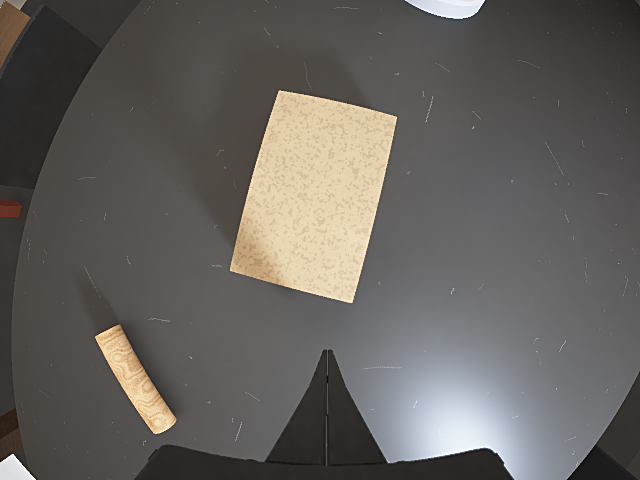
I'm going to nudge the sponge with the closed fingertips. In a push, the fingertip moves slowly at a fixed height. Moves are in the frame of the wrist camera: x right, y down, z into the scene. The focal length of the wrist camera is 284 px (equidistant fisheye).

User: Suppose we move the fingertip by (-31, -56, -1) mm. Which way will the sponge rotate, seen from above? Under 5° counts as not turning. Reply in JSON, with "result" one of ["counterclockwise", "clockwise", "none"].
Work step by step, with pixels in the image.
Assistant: The push goes from (327, 354) to (270, 256).
In the image, it goes mostly up.
The center of mass is at (315, 194).
The push's line passes left of the center of mass.
Pushing up, left of the center of mass, turns it clockwise.
Answer: {"result": "clockwise"}
